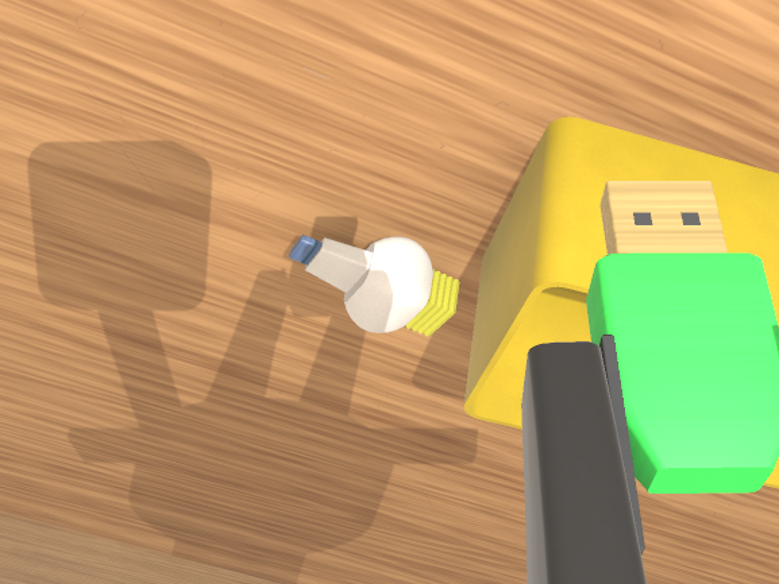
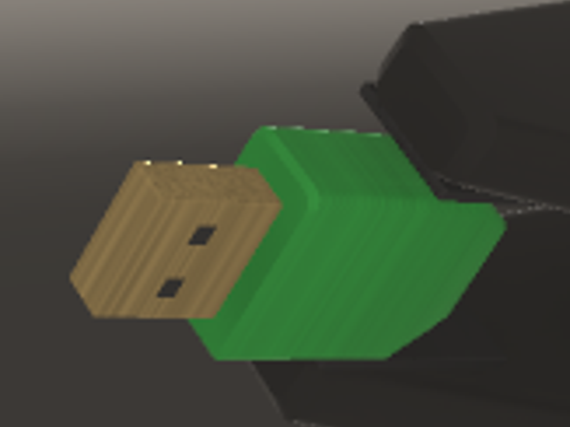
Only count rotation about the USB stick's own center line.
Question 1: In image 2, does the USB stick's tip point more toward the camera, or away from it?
Toward
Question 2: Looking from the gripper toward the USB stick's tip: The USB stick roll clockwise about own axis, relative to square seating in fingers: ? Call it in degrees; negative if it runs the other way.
2.3
